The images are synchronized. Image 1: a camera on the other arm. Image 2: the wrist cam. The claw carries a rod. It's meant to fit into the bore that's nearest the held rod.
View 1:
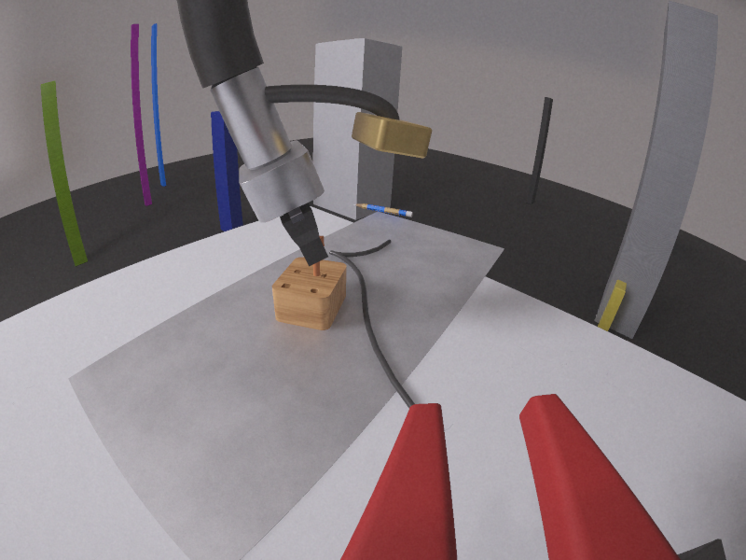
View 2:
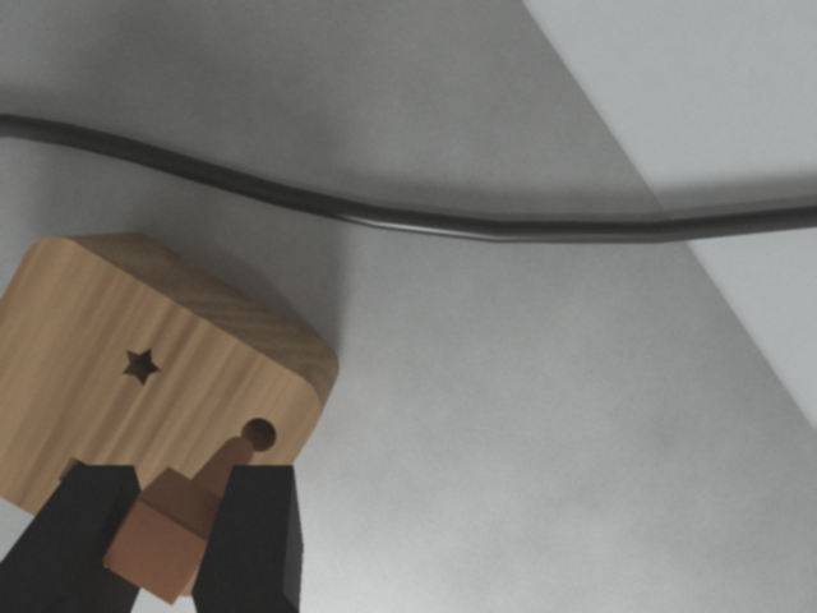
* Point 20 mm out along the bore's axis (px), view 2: (235, 469)
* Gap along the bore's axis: 17 mm
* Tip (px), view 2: (238, 451)
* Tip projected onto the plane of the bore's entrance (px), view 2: (258, 423)
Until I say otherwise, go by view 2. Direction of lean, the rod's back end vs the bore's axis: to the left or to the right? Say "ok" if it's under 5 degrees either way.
ok
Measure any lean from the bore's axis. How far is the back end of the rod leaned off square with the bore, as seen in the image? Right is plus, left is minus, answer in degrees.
-3°
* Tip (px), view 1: (316, 274)
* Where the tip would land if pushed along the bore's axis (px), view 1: (317, 290)
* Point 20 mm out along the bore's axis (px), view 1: (314, 272)
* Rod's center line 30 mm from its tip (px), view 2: (178, 524)
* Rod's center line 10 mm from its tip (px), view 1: (316, 265)
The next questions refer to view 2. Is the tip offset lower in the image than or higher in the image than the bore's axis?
Higher
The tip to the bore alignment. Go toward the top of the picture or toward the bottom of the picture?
Down
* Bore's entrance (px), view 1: (314, 290)
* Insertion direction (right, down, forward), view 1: [-0.06, 0.86, 0.51]
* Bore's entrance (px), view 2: (258, 434)
